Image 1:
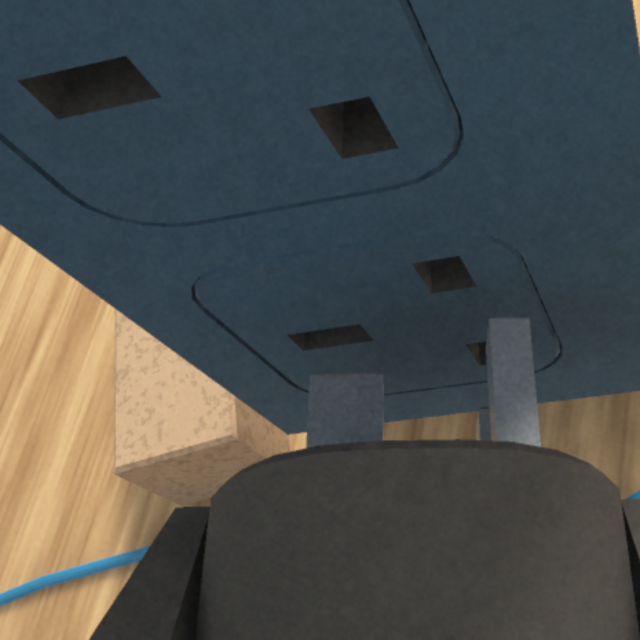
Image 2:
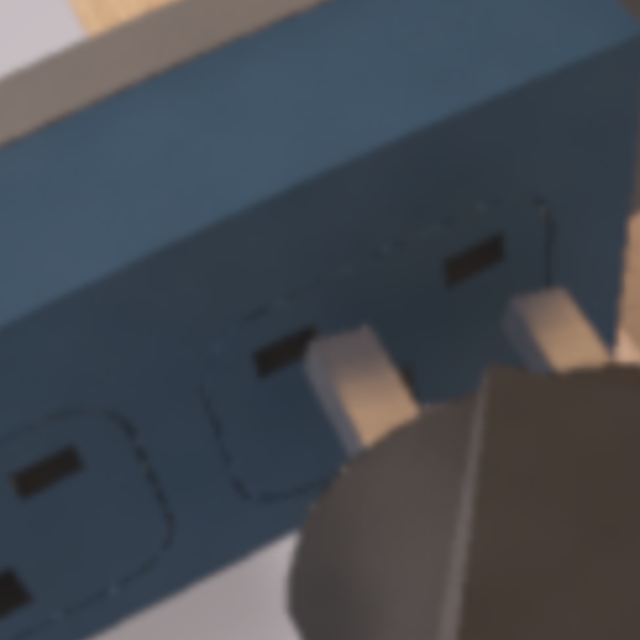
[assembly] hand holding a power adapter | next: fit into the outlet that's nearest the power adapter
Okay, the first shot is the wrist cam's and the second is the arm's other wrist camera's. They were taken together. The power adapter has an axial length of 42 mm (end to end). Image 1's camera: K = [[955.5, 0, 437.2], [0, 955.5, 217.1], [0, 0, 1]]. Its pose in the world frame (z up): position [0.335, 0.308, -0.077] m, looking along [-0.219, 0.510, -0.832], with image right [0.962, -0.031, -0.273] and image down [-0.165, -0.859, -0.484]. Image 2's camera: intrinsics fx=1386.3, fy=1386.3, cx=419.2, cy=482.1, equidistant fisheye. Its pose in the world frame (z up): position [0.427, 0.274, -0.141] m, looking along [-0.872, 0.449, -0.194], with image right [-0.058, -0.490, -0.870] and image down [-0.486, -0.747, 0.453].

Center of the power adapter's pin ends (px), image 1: [414, 377]
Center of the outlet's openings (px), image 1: [391, 328]
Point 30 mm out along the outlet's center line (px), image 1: [393, 604]
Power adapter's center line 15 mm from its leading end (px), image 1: [416, 510]
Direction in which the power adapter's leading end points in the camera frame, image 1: [-0.03, -0.82, 0.57]
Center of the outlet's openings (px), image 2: [389, 356]
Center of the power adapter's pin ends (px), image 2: [416, 384]
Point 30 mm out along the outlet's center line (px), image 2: [535, 571]
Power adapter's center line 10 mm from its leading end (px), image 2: [458, 457]
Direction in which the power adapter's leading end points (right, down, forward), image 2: [-0.42, -0.77, 0.47]
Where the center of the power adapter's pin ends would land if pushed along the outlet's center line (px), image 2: [388, 342]
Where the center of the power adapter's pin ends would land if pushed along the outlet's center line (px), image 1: [413, 325]
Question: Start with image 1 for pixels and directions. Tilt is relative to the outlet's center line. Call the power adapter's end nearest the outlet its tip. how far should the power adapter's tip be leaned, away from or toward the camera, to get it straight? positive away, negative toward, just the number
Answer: -4°
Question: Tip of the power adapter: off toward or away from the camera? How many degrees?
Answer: Away, 4°
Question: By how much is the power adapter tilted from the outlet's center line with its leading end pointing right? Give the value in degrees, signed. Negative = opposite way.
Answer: 0
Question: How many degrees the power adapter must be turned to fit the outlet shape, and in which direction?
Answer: 17° counterclockwise
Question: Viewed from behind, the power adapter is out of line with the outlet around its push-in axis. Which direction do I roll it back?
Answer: Counterclockwise
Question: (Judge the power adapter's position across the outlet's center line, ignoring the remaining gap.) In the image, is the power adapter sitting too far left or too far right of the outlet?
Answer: Right
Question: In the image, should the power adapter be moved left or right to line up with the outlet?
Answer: Left
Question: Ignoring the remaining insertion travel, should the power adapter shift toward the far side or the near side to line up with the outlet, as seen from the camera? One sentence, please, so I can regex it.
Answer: It should shift toward the far side.
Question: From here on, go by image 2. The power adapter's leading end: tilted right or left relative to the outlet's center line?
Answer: Right
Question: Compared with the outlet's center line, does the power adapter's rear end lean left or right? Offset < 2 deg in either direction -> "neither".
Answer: Left
